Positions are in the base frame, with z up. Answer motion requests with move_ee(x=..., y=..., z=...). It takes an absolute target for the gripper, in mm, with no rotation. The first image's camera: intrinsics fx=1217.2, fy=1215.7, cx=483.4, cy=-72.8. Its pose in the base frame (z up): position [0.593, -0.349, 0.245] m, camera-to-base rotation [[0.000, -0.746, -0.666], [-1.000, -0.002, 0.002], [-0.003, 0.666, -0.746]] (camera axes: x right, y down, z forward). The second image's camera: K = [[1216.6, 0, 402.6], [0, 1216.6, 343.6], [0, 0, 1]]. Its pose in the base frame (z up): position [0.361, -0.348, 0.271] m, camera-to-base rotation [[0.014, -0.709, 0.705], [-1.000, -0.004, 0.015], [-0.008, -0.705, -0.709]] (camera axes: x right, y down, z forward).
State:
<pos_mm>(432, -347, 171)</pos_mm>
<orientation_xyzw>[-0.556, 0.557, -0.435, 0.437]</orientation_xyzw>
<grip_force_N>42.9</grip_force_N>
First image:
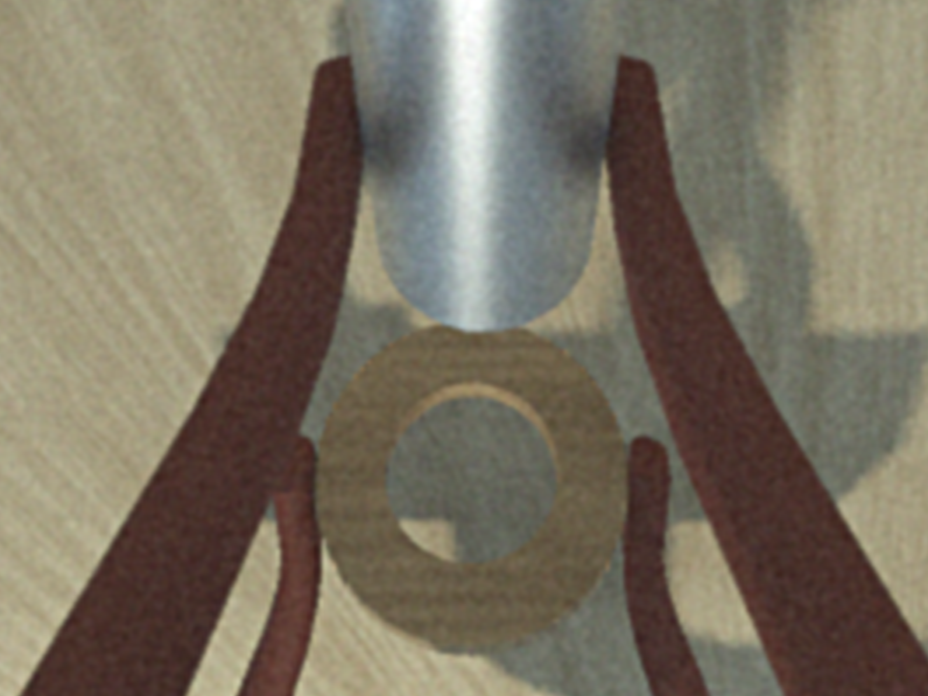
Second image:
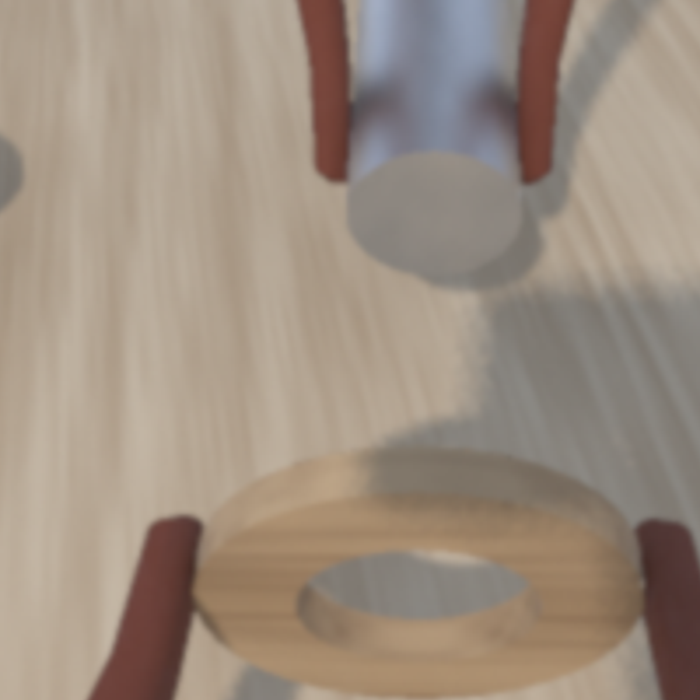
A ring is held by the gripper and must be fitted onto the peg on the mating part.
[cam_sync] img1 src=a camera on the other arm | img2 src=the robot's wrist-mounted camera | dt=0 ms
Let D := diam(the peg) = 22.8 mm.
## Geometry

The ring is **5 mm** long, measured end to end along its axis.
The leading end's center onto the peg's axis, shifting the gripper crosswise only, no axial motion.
move_ee(x=433, y=-349, z=164)
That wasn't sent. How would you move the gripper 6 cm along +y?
move_ee(x=432, y=-287, z=171)
